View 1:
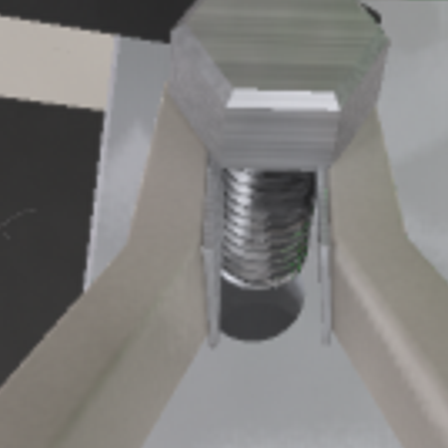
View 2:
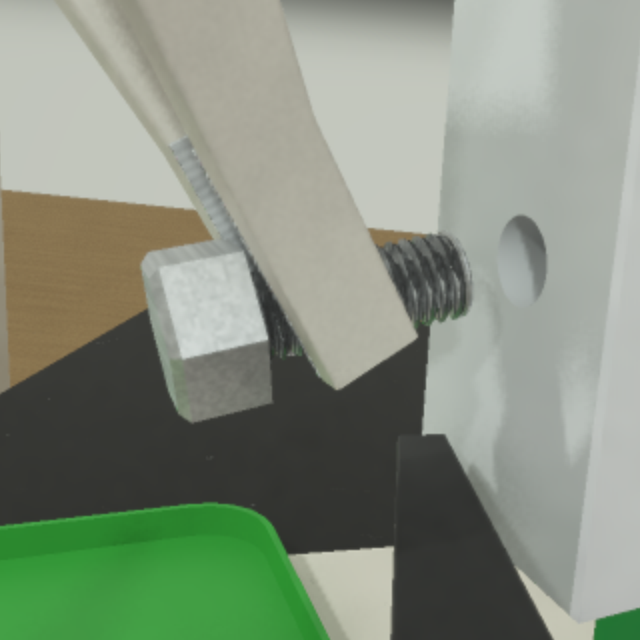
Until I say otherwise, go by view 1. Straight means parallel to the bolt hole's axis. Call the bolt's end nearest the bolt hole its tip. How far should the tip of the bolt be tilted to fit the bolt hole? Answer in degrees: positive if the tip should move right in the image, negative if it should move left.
+7°
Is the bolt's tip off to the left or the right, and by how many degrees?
The left, 7°
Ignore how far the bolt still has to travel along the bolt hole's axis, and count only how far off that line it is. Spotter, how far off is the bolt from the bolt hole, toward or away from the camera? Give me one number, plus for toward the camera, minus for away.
-1 mm
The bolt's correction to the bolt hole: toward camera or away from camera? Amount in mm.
Toward camera, 1 mm.
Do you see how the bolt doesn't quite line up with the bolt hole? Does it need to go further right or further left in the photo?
It needs to go further left.
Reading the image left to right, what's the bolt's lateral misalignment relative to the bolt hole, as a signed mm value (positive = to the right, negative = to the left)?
+1 mm
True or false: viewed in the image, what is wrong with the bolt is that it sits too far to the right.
True
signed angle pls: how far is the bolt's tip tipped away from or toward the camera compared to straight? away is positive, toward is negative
-10°
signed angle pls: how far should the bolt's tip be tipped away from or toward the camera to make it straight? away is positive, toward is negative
+10°
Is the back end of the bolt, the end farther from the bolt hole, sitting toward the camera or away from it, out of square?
Away from it
